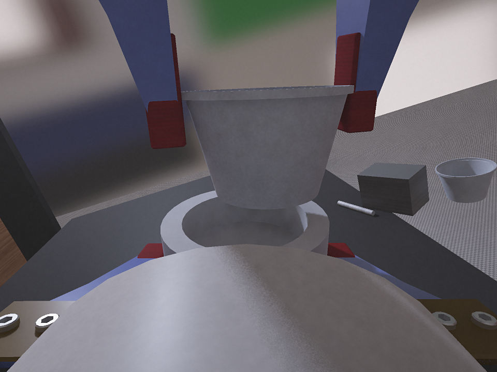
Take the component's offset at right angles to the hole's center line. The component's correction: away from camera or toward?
Toward the camera.
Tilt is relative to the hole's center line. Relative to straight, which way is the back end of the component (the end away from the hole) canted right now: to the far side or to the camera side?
Far side
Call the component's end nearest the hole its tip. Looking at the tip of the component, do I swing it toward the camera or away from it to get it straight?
Away
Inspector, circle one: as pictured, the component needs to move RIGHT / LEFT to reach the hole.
Left
